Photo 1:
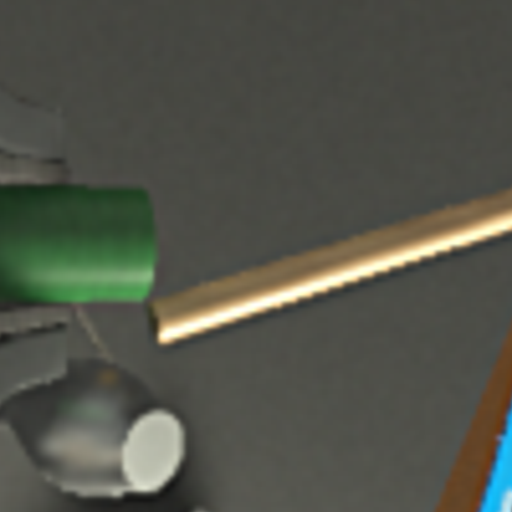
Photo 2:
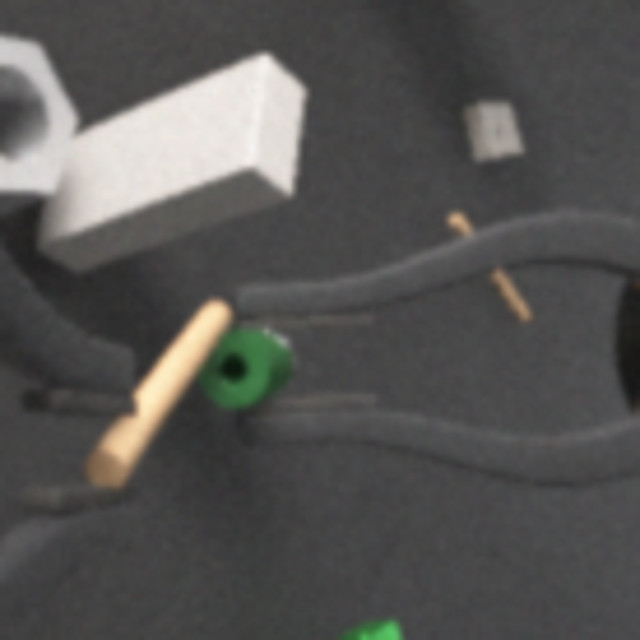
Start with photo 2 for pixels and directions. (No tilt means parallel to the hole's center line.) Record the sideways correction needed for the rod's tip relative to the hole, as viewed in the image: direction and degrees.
Right, 2°

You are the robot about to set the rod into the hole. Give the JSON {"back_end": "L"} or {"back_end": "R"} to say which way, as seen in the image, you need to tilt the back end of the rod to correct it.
{"back_end": "L"}

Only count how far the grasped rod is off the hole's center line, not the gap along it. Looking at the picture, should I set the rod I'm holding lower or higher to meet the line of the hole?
lower

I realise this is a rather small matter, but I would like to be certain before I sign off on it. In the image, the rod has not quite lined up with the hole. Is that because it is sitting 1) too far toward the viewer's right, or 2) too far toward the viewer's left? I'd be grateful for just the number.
2

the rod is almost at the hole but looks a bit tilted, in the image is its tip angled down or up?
its tip is angled up.

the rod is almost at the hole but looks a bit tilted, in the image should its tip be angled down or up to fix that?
its tip should be angled down.

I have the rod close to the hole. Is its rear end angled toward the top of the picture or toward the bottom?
Bottom
